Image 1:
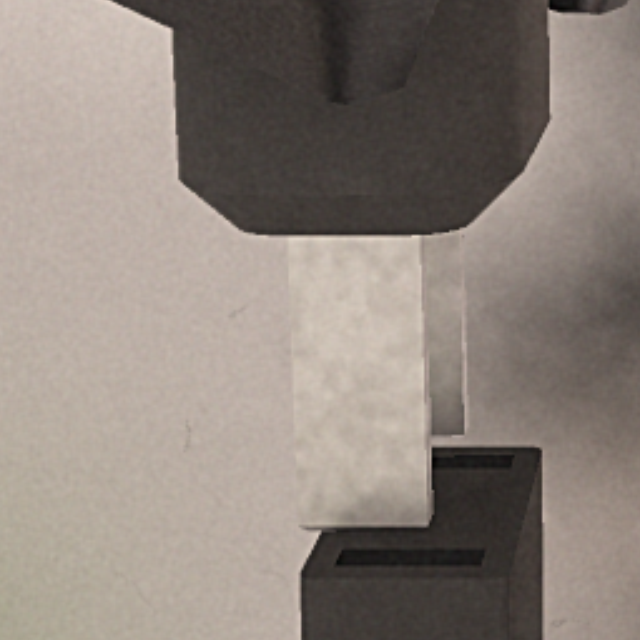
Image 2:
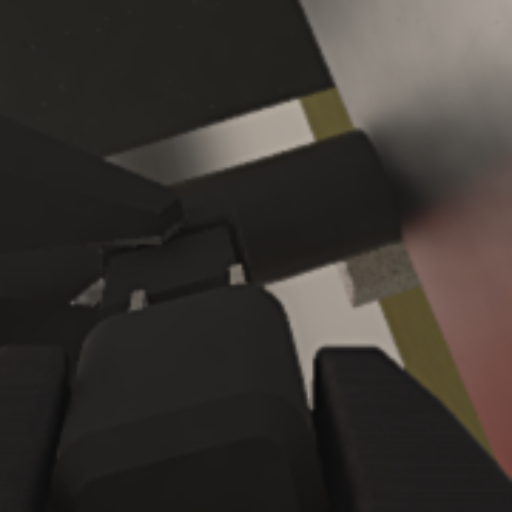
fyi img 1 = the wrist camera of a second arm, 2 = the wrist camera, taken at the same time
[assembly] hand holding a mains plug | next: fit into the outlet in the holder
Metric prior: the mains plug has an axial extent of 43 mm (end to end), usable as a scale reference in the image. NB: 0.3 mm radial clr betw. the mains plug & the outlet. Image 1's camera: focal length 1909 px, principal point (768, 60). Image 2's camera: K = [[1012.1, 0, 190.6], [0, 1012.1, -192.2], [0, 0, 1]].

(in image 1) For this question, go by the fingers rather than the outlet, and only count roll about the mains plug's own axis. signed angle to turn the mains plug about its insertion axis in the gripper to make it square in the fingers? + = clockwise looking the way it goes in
+15°

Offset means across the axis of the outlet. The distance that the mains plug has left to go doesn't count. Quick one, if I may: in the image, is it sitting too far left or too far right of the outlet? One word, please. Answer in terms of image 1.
left

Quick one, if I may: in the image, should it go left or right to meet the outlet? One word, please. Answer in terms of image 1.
right

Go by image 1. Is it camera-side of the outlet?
No.

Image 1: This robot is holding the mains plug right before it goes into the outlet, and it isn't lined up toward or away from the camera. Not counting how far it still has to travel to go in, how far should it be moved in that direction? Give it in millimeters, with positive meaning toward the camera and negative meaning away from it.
+3.6 mm

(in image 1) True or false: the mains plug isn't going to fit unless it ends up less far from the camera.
True
